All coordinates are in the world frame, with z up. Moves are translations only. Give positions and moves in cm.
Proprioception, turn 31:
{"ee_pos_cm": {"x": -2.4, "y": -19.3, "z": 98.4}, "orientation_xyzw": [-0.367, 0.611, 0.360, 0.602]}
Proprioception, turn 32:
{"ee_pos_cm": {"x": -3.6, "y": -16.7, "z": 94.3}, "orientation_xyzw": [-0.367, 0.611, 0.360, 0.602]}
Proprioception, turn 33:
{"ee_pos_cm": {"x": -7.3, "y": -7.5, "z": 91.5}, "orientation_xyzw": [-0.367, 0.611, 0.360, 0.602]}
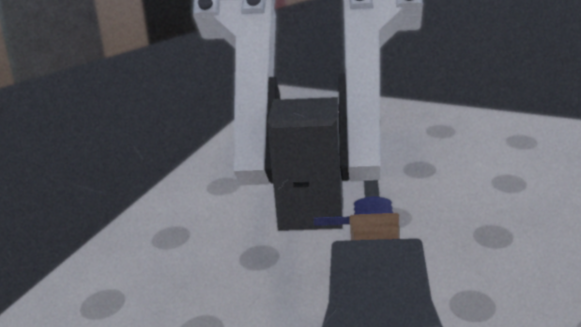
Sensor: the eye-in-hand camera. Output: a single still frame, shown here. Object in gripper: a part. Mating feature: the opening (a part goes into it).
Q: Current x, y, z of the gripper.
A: {"x": -7.3, "y": -7.5, "z": 91.5}
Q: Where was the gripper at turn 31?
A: {"x": -2.4, "y": -19.3, "z": 98.4}
